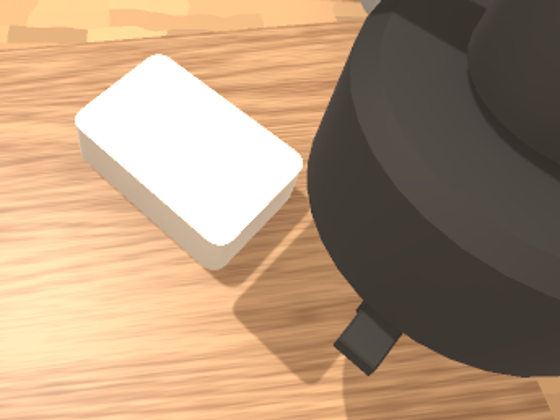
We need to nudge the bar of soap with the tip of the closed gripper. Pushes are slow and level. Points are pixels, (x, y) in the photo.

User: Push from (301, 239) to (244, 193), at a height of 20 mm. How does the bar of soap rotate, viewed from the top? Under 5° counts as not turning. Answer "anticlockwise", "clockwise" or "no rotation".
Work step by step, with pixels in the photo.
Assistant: In the photo, it goes mostly left.
The center of mass is at (184, 155). Projected to the push's height, it's at (185, 145).
The push's line passes through the center of mass.
Pushing left, through the center of mass, slides it with almost no turn.
Answer: no rotation
